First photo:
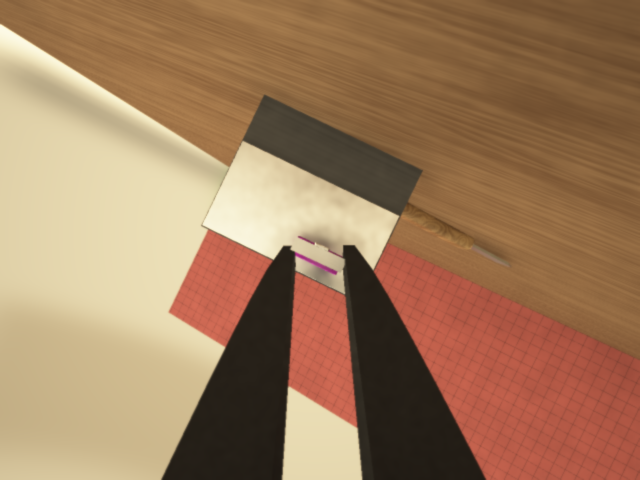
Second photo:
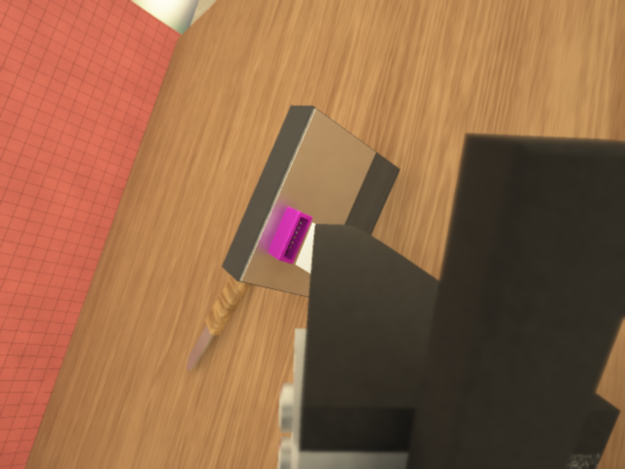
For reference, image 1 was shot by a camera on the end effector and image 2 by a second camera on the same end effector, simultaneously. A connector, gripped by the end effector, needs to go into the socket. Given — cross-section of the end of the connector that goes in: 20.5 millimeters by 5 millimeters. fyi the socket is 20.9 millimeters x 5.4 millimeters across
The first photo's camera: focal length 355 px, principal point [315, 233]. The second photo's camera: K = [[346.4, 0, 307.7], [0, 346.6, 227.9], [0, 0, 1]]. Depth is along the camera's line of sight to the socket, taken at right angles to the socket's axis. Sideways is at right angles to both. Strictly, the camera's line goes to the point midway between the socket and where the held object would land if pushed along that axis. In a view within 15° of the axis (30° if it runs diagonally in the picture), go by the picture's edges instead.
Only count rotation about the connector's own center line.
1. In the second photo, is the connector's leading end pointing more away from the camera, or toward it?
Away

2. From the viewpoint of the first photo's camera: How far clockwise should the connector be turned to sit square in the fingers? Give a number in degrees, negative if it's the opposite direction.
-26

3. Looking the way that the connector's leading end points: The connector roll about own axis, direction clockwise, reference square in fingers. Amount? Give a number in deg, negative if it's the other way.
26

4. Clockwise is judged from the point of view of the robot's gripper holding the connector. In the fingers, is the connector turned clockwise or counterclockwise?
Clockwise
